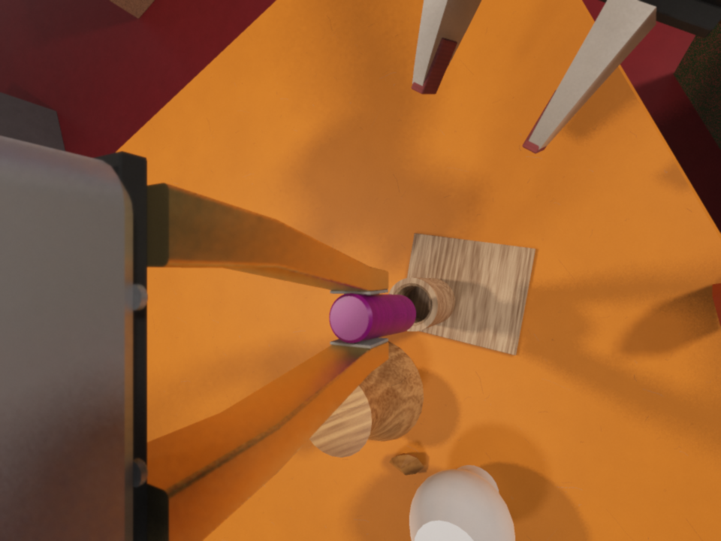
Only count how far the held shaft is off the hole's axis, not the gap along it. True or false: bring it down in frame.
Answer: False
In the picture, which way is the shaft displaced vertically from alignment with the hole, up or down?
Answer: Down
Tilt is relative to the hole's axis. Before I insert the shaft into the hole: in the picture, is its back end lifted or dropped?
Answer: Lifted
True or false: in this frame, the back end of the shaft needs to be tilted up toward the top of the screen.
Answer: False
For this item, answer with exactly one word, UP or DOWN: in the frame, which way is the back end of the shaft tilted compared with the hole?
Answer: UP
